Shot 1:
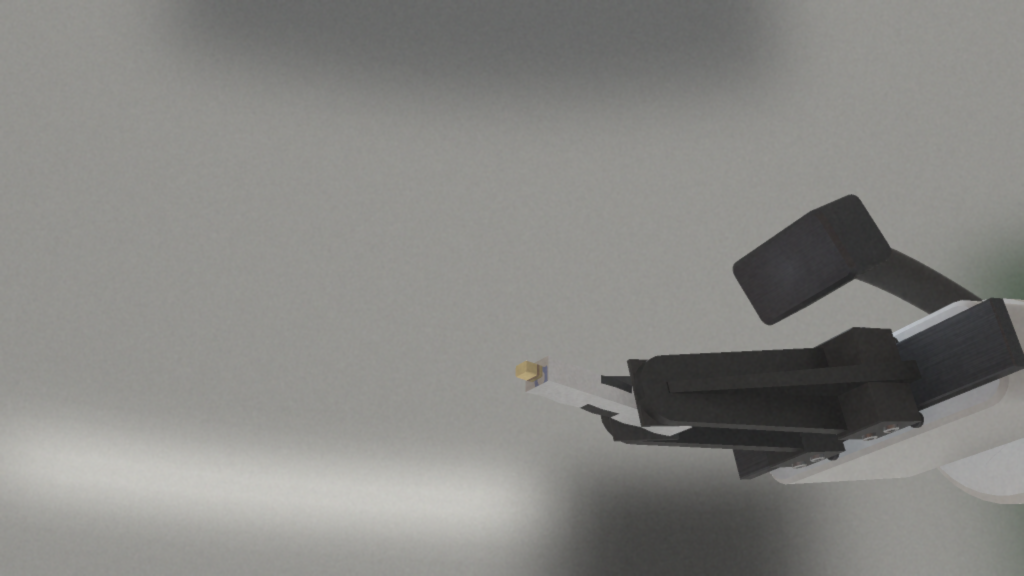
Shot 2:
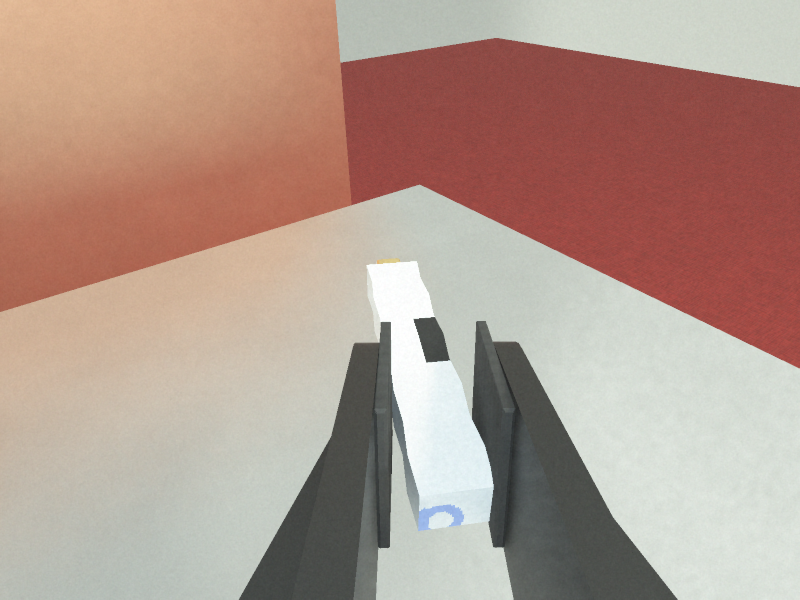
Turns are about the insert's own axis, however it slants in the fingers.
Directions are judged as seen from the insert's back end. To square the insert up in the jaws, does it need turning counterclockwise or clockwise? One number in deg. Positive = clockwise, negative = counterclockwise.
-1
